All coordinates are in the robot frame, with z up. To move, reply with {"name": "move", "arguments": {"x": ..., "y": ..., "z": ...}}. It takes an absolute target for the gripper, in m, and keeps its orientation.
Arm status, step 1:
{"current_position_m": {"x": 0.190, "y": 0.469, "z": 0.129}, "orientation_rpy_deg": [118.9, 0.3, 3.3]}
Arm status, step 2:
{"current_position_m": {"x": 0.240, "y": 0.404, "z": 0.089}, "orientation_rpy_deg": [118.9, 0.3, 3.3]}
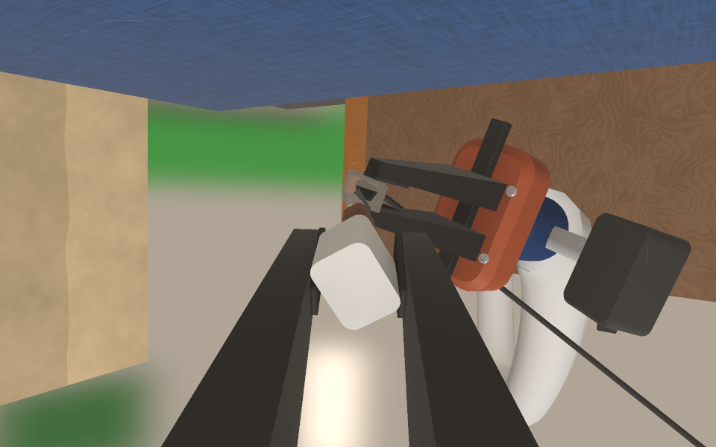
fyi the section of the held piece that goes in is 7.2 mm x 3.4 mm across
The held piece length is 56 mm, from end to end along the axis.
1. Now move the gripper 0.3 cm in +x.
{"name": "move", "arguments": {"x": 0.243, "y": 0.404, "z": 0.089}}
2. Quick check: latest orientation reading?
[118.9, 0.3, 3.3]
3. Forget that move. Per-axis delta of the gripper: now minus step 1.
{"x": 0.050, "y": -0.065, "z": -0.040}
